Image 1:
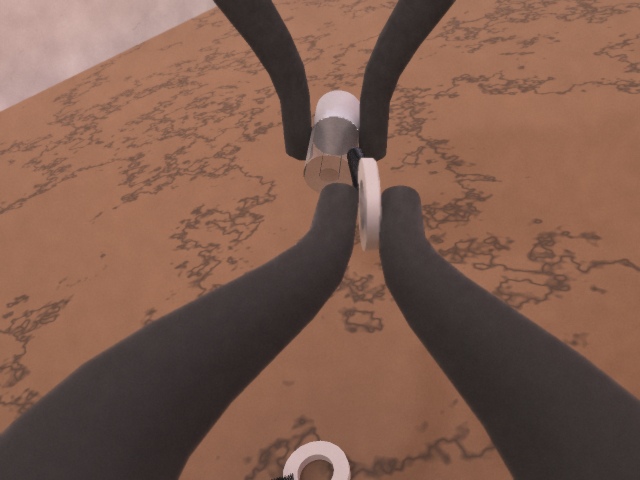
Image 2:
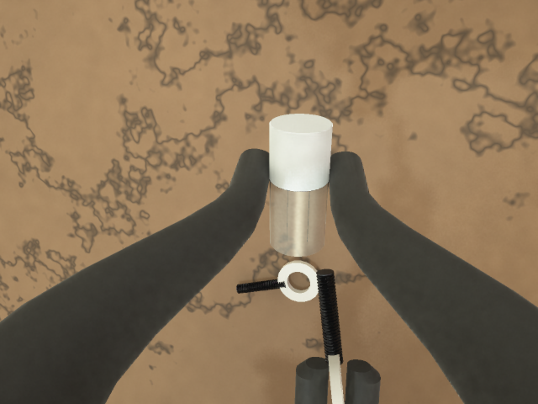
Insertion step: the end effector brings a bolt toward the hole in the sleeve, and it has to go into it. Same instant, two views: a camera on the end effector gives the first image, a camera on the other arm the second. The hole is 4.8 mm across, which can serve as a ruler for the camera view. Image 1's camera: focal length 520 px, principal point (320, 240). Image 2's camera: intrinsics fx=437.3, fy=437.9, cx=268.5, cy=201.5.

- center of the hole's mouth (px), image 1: (329, 176)
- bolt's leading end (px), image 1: (355, 155)
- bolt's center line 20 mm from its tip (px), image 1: (364, 190)
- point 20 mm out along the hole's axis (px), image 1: (320, 236)
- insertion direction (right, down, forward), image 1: [0.11, -0.73, 0.67]
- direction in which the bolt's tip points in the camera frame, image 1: [-0.03, -0.48, 0.88]
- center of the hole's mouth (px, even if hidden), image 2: (297, 240)
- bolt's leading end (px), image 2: (324, 271)
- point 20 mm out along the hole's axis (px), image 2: (294, 307)
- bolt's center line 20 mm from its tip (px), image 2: (334, 357)
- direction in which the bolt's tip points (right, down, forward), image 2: [-0.12, -0.98, -0.16]
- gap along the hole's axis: 2.1 mm
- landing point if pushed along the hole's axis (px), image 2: (325, 263)
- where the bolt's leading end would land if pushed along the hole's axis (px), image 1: (355, 149)

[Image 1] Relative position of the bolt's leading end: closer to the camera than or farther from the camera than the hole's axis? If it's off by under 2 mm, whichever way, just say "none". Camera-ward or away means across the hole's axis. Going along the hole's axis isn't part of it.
closer

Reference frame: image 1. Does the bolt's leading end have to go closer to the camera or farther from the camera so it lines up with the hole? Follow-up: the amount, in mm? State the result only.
9.0 mm farther

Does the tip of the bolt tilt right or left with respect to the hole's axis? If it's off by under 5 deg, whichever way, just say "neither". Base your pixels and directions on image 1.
left

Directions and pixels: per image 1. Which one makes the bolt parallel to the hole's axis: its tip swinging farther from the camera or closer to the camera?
closer

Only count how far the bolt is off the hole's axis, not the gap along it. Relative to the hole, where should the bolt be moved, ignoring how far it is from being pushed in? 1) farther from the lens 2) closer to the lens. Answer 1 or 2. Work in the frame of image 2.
1

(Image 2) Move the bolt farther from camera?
Yes

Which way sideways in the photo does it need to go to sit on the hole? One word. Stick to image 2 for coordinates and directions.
left

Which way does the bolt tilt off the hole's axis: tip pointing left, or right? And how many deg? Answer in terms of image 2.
8.9 deg left

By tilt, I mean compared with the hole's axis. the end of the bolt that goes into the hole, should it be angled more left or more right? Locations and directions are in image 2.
right
